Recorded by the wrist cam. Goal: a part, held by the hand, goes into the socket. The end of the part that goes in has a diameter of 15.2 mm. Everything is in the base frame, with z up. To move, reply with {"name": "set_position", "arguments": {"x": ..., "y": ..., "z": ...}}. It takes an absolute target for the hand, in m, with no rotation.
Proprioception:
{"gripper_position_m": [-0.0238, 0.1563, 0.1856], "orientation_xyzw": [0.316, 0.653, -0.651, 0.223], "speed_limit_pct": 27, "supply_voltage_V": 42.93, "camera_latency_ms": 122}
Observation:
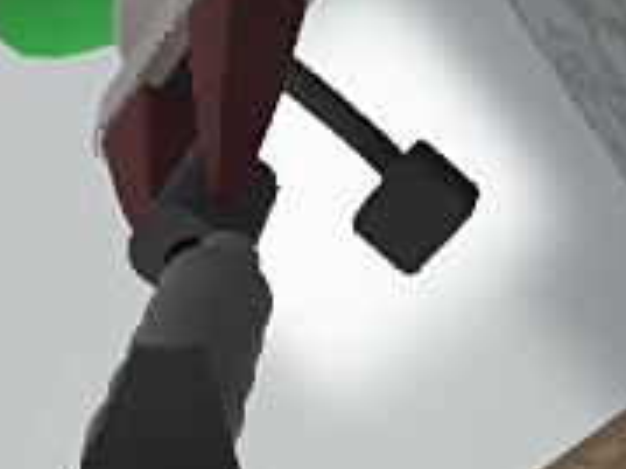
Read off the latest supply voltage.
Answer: 42.93 V

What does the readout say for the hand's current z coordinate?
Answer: 0.1856
